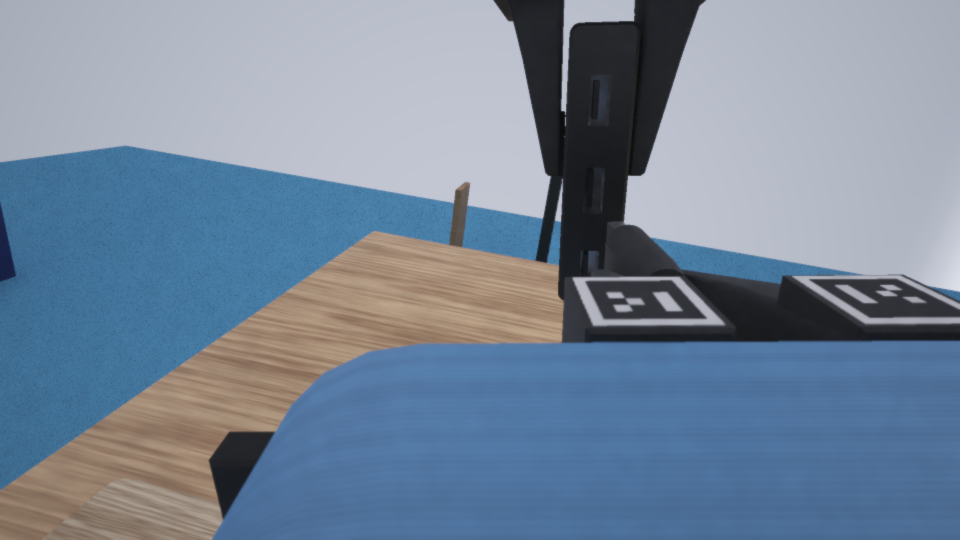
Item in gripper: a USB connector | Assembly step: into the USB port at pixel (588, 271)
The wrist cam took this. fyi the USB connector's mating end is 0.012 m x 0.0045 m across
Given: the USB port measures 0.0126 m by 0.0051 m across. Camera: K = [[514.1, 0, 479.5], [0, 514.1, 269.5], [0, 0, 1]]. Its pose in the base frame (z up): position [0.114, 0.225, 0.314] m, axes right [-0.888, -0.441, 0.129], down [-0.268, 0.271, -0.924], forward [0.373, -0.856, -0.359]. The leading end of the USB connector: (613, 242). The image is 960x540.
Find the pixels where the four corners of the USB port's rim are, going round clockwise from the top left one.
(580, 250), (599, 251), (596, 292), (578, 291)

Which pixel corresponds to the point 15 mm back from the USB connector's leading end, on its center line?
(627, 260)

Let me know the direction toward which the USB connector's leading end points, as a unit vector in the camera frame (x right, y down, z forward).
[0.01, -0.35, 0.94]

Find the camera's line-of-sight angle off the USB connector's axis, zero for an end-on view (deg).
22 degrees

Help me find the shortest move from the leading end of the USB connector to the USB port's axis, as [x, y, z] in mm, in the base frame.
[4.6, 1.3, -10.2]

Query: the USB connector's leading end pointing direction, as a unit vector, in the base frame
[0.43, -0.90, -0.01]

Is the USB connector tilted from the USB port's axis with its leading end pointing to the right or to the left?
Left

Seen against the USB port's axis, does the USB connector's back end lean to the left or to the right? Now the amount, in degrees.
Right, 9 degrees

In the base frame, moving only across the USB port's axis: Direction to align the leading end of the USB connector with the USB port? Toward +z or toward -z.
-z

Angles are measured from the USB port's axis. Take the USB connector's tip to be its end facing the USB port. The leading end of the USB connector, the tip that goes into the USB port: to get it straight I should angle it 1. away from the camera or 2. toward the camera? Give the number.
1

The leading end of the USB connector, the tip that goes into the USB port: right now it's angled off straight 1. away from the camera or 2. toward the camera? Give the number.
2

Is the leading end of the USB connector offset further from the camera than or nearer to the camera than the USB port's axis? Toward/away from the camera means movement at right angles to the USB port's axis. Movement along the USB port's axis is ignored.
Nearer

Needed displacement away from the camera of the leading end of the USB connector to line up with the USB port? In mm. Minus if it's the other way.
8

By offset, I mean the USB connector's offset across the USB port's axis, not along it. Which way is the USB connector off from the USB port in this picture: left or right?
right

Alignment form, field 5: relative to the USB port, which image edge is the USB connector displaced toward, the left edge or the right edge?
Right edge

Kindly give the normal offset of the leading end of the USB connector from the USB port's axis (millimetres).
11 mm

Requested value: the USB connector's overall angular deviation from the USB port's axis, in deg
9 degrees
